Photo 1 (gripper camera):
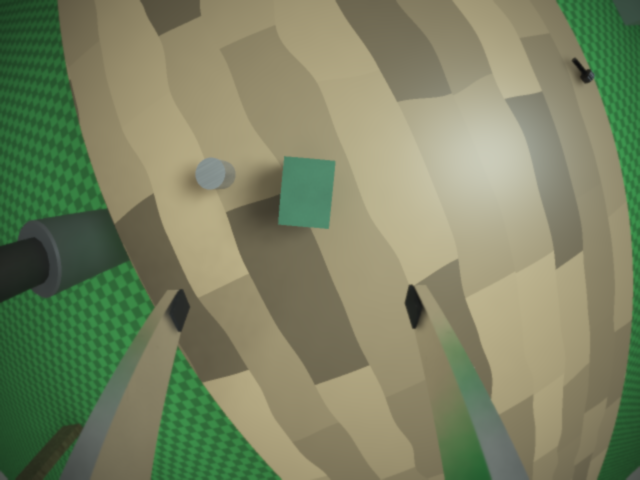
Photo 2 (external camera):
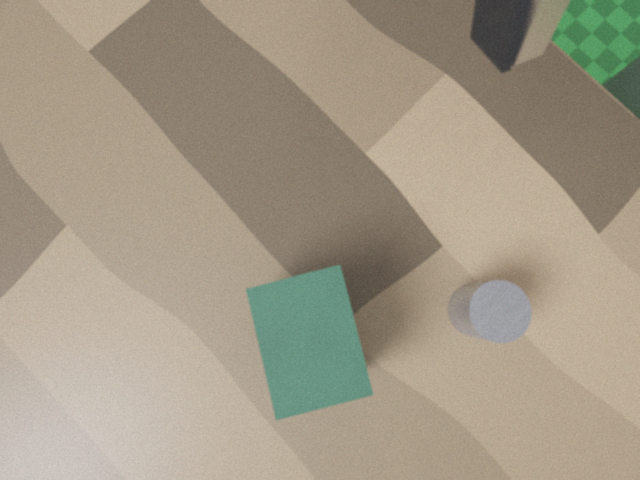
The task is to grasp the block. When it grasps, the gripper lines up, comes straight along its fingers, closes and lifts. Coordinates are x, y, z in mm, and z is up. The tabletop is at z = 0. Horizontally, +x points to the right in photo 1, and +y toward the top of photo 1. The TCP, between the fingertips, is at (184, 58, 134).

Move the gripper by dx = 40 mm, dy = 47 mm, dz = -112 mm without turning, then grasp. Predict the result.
A finger hits the block on the way in.
